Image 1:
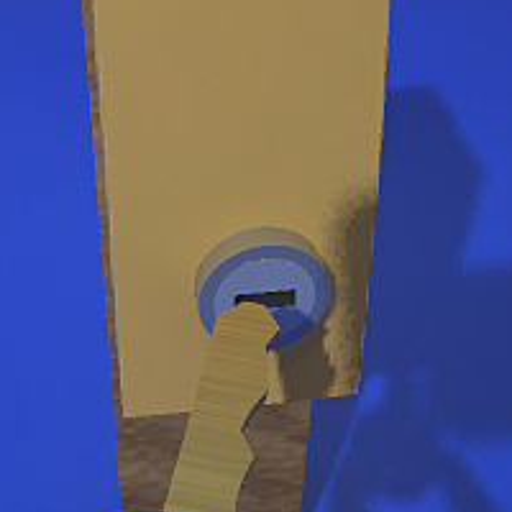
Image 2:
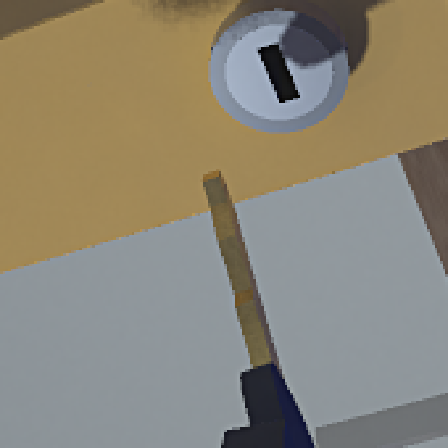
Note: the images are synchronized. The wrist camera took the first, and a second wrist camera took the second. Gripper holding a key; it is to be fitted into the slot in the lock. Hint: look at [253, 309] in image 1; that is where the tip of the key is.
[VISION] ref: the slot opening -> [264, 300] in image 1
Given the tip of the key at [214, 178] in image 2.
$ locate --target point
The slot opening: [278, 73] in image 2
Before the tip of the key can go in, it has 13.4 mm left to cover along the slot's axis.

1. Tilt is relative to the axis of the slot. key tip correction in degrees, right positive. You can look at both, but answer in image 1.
-20
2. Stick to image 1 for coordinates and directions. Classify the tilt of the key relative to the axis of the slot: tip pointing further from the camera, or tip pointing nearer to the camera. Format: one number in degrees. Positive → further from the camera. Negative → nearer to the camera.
-4
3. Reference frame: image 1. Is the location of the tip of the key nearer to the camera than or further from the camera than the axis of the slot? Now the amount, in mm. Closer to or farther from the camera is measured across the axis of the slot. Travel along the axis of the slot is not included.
10 mm nearer
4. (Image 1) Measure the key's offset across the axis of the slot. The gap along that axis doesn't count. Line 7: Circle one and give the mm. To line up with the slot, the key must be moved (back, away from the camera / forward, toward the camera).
Back, away from the camera, 10 mm
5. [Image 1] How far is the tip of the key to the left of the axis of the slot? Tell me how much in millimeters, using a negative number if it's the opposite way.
2
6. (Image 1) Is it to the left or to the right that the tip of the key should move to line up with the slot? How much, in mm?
2 mm right
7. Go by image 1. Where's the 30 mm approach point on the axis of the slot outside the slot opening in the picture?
[309, 465]
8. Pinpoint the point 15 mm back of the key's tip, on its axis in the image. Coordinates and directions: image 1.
[229, 410]
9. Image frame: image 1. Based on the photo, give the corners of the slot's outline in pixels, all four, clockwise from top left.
[233, 295], [296, 289], [295, 305], [233, 311]
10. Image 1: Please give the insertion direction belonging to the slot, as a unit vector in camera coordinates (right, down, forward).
[-0.01, -0.46, 0.89]
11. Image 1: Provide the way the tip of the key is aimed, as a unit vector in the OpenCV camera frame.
[0.30, -0.58, 0.76]
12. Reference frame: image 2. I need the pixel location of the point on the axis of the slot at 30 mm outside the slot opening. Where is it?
[274, 212]
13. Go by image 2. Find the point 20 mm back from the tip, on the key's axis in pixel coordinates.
[251, 313]
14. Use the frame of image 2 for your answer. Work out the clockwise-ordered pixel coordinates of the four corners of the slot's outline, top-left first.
[256, 49], [277, 42], [300, 96], [280, 103]
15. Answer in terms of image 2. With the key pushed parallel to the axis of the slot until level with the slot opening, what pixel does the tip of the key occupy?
[220, 120]
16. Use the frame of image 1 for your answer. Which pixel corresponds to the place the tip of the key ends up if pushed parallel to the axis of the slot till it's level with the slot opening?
[236, 243]
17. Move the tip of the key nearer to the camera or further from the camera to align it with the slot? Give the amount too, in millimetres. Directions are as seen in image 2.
8 mm nearer
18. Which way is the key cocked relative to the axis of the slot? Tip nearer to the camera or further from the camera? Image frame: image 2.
nearer
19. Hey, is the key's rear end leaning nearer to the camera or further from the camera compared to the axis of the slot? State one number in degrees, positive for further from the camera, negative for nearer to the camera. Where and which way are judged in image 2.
13
